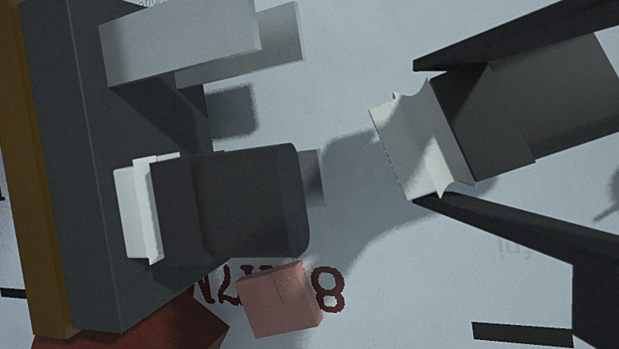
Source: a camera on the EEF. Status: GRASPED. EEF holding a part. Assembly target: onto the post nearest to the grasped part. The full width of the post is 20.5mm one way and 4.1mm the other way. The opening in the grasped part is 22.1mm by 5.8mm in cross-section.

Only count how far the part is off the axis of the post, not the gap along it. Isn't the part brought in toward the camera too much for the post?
Yes

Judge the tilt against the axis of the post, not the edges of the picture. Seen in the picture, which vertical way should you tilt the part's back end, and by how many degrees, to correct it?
Down, 15°

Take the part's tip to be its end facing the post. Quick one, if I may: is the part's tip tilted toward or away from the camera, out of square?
Toward

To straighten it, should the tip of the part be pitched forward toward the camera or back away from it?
The tip should be pitched back away from the camera.

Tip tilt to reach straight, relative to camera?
10° away from the camera.

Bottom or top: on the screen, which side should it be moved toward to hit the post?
bottom

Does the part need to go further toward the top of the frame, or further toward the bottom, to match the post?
Further toward the bottom

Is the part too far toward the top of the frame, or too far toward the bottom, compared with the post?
Too far toward the top
